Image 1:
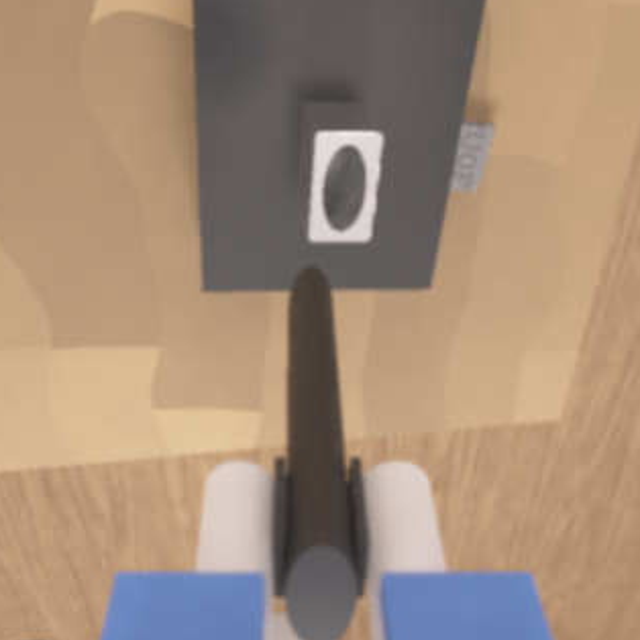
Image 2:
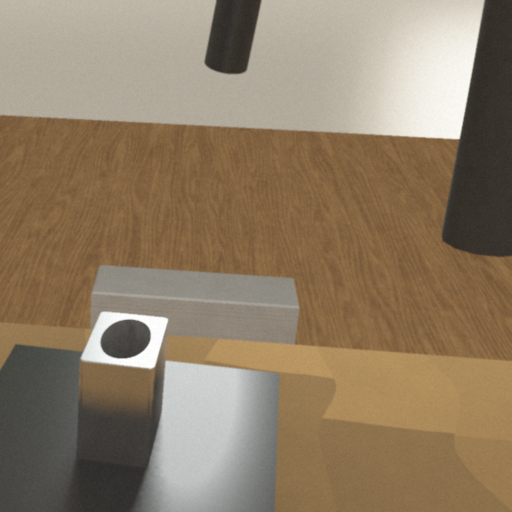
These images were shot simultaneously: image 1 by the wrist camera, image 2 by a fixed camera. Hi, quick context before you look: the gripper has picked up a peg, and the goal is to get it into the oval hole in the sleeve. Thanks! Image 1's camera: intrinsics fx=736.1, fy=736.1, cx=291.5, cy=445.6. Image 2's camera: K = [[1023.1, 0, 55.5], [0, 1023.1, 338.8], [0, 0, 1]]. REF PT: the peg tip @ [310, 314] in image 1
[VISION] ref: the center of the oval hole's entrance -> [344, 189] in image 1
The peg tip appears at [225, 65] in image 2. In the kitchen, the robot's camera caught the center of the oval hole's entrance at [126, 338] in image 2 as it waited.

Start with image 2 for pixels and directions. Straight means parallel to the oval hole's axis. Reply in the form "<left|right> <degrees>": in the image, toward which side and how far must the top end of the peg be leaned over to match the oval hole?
left 6
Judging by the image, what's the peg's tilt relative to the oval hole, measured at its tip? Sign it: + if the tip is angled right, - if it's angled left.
-6°
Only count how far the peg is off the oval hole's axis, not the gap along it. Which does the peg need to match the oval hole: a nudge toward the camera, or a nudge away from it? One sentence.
It needs a nudge away from the camera.
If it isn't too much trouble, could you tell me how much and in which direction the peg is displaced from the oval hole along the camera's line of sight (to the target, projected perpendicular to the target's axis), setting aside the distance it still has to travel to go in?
3.2 mm toward the camera
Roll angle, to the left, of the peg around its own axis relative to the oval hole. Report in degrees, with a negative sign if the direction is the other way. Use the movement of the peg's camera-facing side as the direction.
-3
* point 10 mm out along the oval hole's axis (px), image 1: [349, 200]
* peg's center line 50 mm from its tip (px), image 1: [314, 434]
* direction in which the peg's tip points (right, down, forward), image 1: [0.00, -0.66, 0.75]
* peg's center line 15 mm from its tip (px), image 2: [236, 11]
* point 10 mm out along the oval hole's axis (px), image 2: [127, 310]
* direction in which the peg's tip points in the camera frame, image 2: [-0.13, 0.89, 0.43]
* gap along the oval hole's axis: 0.0896 m
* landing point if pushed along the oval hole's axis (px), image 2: [200, 347]
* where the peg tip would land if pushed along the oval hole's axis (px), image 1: [277, 186]
